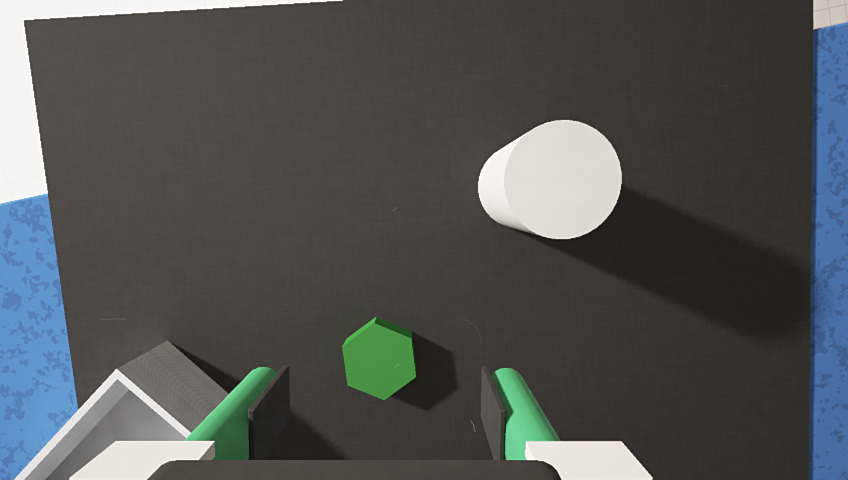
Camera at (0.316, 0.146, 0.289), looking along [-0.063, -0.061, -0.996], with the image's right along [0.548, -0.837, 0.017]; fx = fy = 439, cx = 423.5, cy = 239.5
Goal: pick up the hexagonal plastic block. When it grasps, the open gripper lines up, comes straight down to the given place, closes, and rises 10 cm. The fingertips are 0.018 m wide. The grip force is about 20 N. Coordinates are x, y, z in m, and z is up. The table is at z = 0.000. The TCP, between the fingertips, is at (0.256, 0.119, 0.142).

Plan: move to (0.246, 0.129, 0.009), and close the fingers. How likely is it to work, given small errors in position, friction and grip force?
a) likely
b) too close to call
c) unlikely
c
